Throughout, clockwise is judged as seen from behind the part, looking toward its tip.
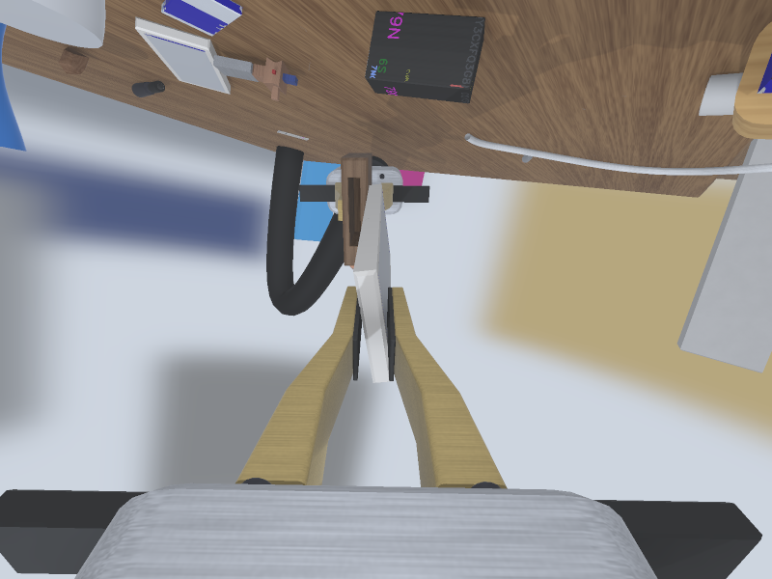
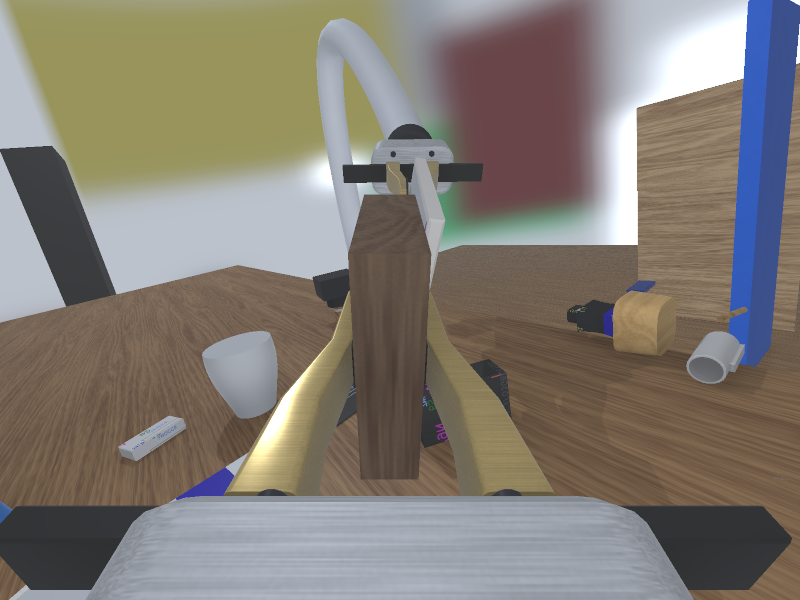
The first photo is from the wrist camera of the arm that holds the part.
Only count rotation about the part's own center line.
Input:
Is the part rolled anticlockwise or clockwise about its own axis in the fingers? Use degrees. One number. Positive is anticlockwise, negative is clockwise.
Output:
+8
